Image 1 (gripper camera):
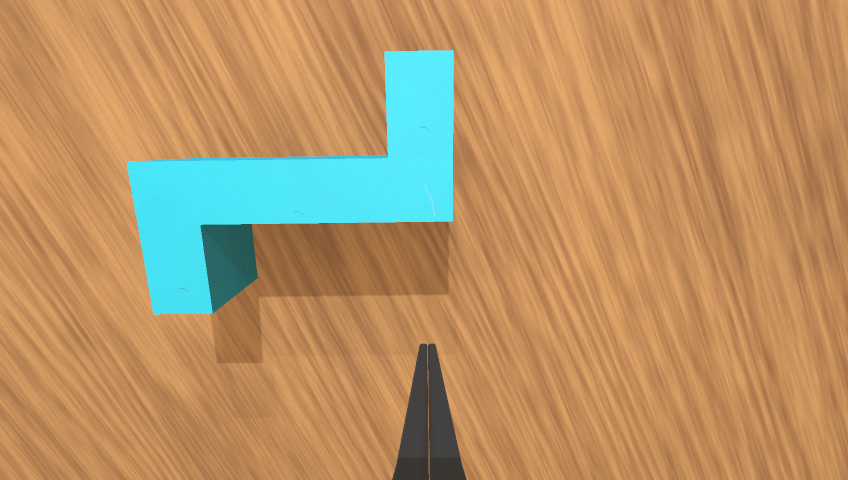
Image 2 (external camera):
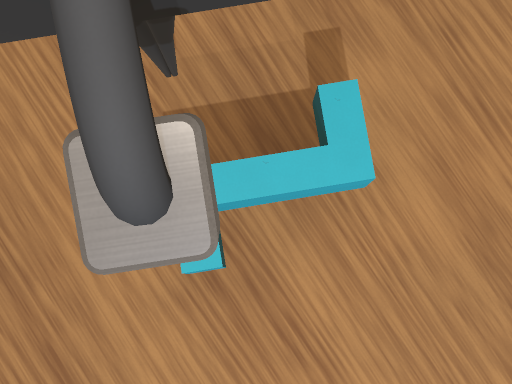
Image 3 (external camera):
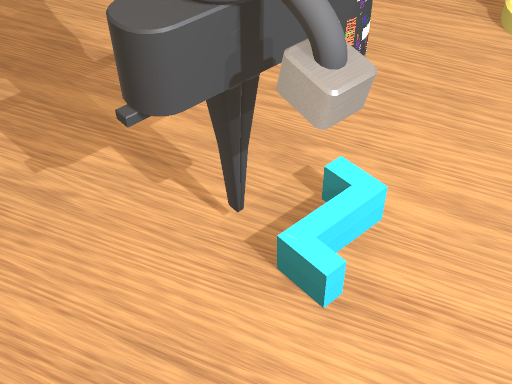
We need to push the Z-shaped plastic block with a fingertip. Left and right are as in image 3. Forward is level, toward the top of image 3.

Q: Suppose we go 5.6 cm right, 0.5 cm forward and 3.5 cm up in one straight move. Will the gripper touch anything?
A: No.
